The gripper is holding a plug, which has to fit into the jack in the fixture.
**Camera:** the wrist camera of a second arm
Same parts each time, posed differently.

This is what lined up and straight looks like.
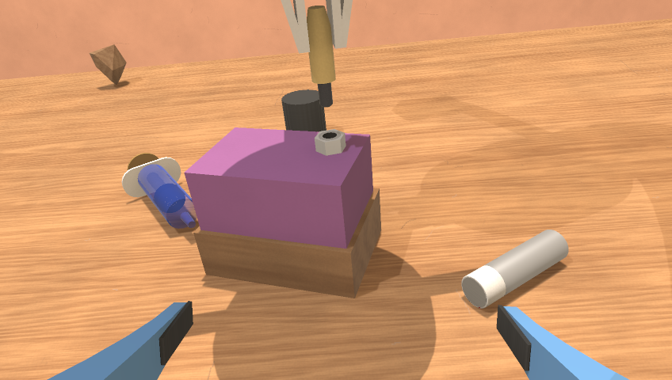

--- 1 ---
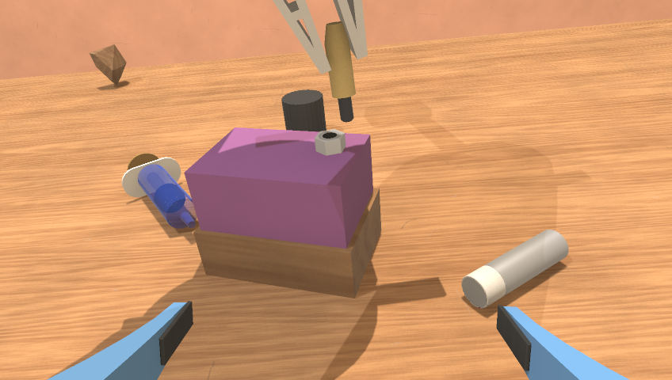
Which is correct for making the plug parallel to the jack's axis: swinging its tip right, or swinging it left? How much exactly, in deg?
Left, 3°

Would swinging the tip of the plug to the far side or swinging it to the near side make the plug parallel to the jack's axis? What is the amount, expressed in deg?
Far side, 5°

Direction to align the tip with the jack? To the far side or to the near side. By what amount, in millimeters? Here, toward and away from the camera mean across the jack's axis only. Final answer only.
Far side, 3 mm
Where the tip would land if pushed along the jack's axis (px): [348, 136]
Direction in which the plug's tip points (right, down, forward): [0.14, 0.88, 0.45]

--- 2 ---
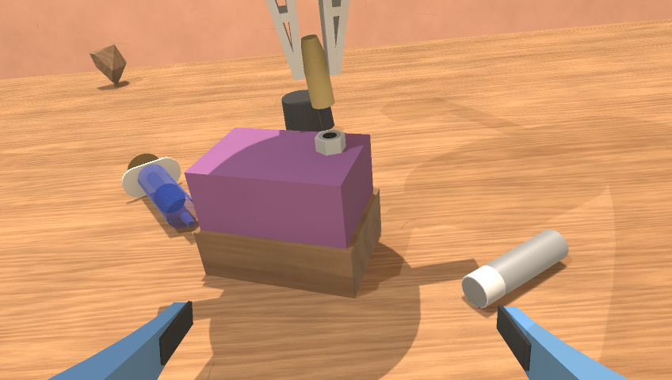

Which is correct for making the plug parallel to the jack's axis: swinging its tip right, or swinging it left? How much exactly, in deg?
Left, 6°

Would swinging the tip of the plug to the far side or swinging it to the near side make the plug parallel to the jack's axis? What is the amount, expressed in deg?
Near side, 2°

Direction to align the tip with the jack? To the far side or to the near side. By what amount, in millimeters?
Near side, 1 mm
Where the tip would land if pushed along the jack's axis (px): [329, 134]
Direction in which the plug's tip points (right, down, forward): [0.19, 0.82, 0.54]

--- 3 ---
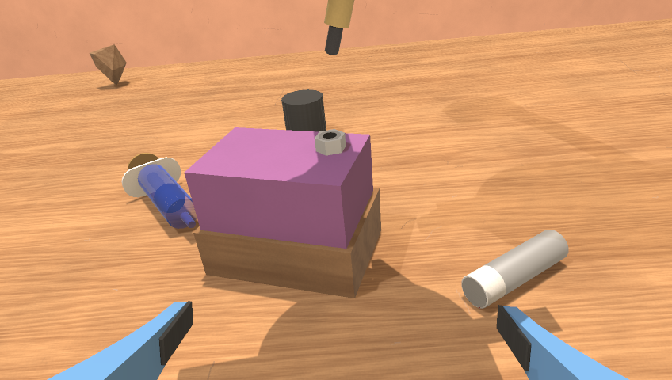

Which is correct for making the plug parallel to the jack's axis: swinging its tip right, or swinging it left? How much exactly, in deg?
Right, 16°

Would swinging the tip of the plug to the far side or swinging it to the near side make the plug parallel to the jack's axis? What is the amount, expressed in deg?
Far side, 2°
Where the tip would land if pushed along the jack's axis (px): [338, 134]
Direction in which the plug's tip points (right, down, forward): [-0.19, 0.86, 0.47]

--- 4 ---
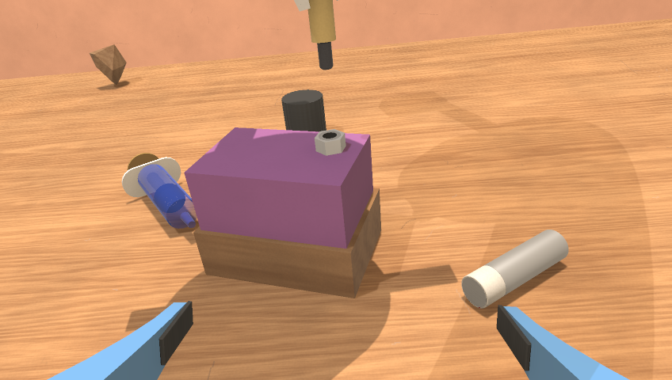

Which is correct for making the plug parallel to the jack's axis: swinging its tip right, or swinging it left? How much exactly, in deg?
0°

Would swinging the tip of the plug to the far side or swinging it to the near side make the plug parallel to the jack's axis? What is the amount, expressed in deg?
Far side, 4°

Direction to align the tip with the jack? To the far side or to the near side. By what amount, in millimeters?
Near side, 2 mm
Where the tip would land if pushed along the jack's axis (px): [333, 133]
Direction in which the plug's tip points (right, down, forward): [0.09, 0.89, 0.46]

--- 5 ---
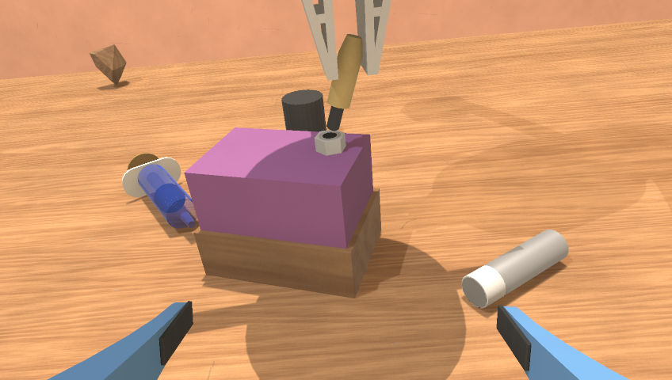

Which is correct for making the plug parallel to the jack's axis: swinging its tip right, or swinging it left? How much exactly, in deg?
Right, 18°

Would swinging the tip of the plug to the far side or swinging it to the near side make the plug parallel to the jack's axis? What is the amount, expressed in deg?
Far side, 3°

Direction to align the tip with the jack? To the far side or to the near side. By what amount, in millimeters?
Far side, 1 mm
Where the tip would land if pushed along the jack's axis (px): [333, 136]
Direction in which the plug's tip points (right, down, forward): [-0.22, 0.86, 0.46]

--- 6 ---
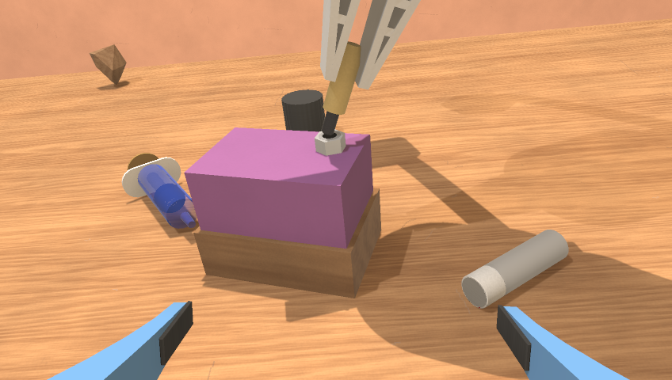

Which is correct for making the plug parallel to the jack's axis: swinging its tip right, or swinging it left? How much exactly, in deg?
Right, 21°

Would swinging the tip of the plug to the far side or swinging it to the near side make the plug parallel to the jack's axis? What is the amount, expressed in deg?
Far side, 1°

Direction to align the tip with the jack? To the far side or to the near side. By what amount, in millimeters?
Near side, 1 mm
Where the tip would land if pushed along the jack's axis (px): [327, 135]
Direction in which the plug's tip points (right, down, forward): [-0.27, 0.84, 0.47]

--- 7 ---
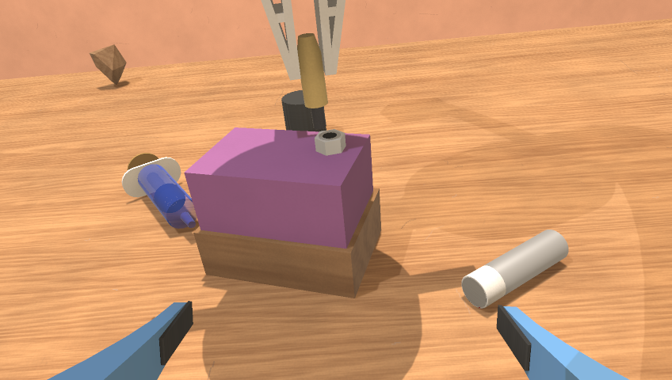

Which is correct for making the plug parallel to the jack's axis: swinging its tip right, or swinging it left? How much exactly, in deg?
Left, 2°

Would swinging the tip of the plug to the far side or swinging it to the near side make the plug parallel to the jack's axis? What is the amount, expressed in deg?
0°
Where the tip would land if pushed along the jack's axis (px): [321, 136]
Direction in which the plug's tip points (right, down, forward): [0.12, 0.84, 0.52]
